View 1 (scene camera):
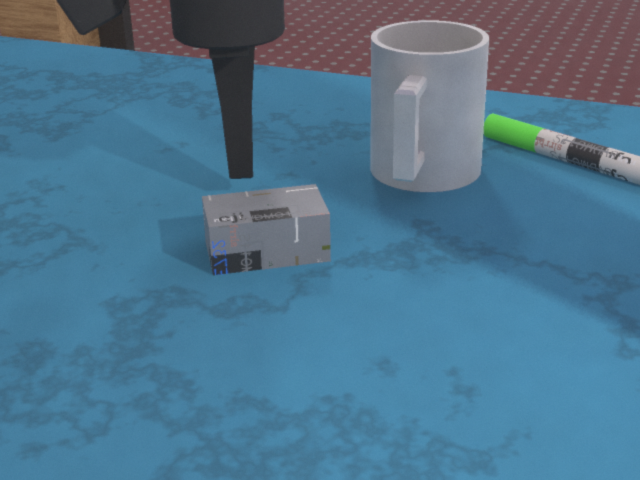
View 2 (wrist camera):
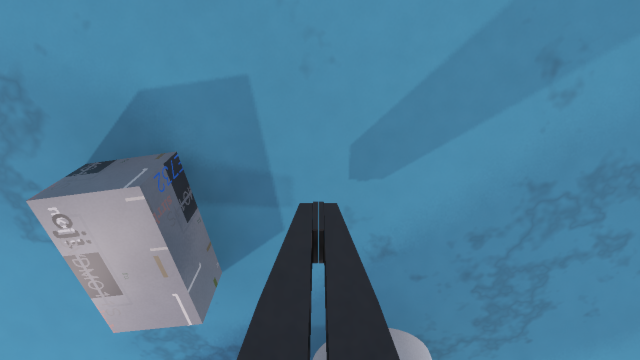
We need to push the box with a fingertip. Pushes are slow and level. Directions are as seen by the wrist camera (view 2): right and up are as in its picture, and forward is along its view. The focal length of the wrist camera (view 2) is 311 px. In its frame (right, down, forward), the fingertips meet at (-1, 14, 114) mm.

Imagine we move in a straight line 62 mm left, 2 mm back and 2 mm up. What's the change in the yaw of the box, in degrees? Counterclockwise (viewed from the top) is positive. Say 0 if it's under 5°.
25
